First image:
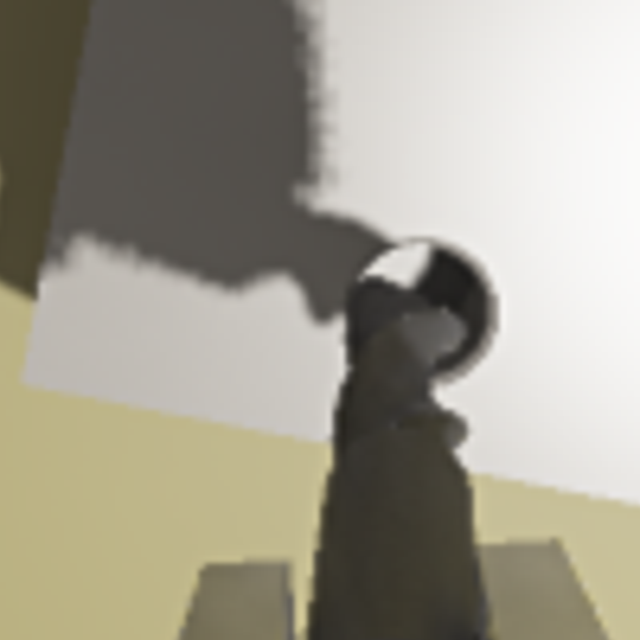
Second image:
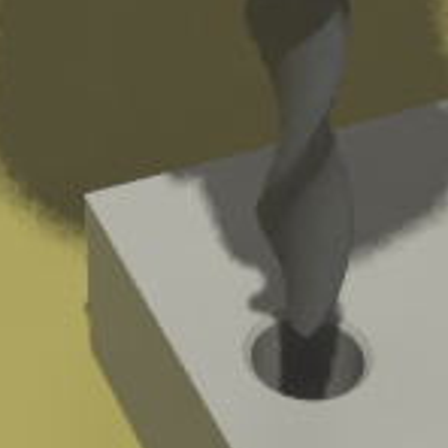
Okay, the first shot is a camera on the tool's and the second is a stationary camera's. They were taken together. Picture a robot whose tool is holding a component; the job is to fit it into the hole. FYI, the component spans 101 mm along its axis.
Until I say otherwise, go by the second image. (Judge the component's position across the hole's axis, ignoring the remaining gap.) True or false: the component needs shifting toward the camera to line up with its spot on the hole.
True

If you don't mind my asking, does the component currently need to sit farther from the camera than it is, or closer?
closer

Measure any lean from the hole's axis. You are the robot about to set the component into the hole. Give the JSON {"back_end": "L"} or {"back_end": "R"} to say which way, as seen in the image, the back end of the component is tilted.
{"back_end": "L"}

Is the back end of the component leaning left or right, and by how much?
Left, 4°
